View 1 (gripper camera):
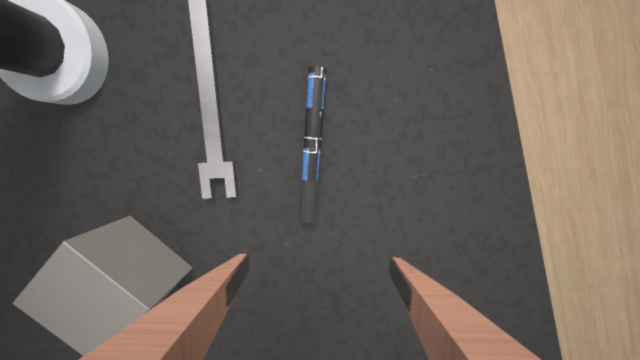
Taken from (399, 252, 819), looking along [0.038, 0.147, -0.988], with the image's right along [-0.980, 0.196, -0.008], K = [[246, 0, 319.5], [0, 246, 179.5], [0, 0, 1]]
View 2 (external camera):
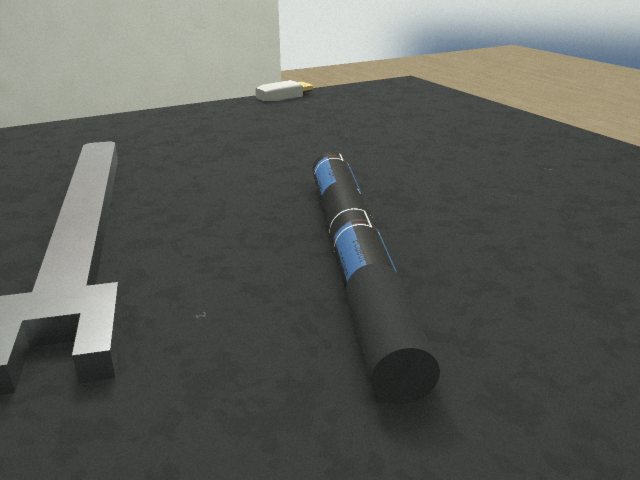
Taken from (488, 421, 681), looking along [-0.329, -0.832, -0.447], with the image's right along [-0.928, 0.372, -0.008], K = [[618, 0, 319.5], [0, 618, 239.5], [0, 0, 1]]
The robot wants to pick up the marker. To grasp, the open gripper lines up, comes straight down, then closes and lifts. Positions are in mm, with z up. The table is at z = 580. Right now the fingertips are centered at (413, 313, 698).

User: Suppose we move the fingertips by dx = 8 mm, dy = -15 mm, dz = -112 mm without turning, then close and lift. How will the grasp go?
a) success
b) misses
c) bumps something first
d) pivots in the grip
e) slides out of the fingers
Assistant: a
